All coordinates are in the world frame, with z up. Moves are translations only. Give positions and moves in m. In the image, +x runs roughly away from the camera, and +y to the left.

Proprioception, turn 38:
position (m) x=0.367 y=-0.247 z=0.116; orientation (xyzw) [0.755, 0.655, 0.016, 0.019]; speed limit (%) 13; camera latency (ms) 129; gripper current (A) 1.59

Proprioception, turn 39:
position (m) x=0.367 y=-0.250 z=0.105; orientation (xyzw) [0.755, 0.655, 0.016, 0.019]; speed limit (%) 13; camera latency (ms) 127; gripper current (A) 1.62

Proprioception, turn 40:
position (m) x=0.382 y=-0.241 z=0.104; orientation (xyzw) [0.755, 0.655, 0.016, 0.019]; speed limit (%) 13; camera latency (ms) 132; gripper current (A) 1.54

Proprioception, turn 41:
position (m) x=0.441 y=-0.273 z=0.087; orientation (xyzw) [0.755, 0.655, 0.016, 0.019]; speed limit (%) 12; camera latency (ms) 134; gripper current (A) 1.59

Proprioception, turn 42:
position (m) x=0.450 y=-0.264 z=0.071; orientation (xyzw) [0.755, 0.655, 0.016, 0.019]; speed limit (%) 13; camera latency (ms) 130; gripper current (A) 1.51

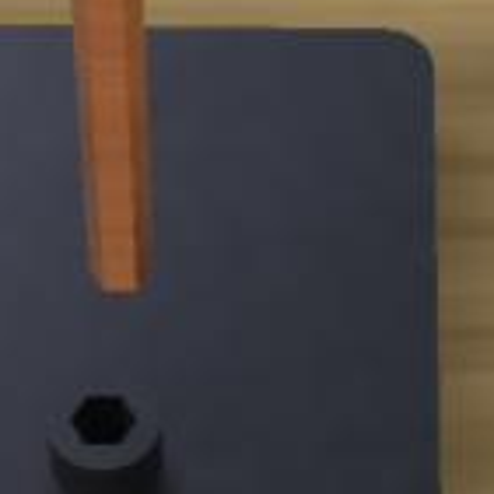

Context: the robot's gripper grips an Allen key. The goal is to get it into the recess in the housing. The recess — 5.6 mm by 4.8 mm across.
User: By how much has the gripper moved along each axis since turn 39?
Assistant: x=0.083 y=-0.014 z=-0.034
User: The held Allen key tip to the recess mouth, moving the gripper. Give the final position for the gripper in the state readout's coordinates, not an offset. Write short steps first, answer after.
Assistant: Now at x=0.450 y=-0.264 z=0.071
Move by x=-0.003 y=0.002 z=-0.015
x: 0.450 - 0.003 = 0.447
y: -0.264 + 0.002 = -0.262
z: 0.071 - 0.015 = 0.056
Final answer: x=0.447 y=-0.262 z=0.056
